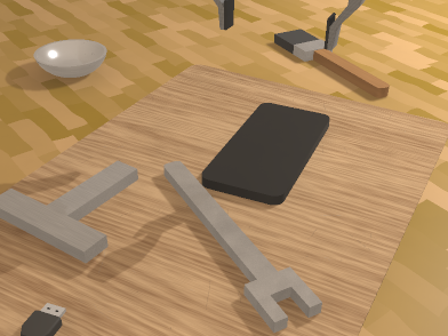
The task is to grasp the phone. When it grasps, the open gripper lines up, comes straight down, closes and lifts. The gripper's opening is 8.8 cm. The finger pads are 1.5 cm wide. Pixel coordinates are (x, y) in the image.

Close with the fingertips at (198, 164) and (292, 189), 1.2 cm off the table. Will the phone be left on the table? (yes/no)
yes
